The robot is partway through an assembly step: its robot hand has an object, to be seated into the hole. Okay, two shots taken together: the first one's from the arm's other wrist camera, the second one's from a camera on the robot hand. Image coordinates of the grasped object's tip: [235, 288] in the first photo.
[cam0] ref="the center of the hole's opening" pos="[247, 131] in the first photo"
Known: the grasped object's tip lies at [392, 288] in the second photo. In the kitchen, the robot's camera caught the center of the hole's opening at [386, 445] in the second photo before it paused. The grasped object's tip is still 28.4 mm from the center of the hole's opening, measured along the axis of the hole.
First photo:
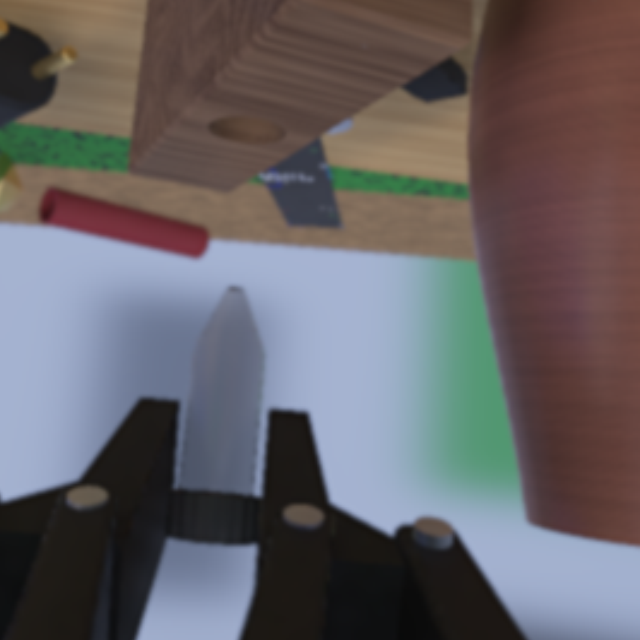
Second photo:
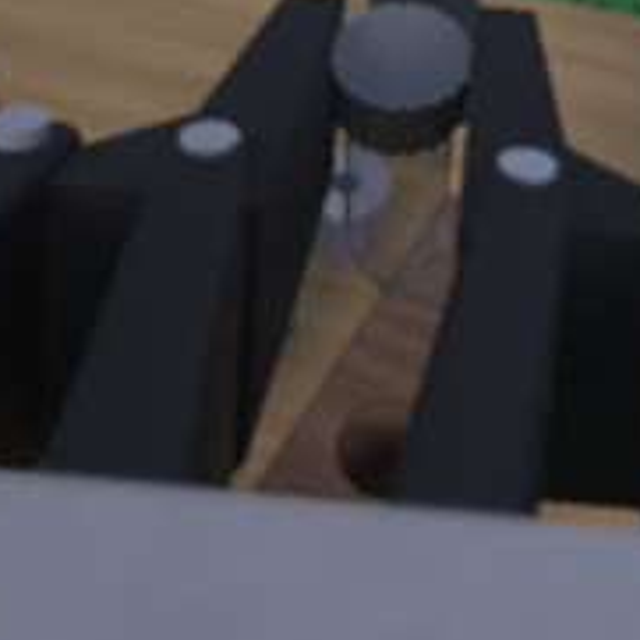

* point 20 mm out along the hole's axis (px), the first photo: [237, 238]
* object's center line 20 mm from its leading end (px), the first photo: [224, 402]
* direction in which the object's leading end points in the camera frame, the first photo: [0.08, -0.96, 0.26]
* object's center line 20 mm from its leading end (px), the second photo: [396, 186]
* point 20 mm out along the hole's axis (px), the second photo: [390, 353]
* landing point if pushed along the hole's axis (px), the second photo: [387, 421]
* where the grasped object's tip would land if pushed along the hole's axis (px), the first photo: [249, 137]
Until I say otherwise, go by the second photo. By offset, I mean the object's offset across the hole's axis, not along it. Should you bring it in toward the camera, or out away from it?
In toward the camera
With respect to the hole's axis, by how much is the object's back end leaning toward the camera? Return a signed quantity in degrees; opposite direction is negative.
3.6
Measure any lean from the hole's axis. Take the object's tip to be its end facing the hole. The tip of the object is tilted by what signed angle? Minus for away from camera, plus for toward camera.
-3.6°
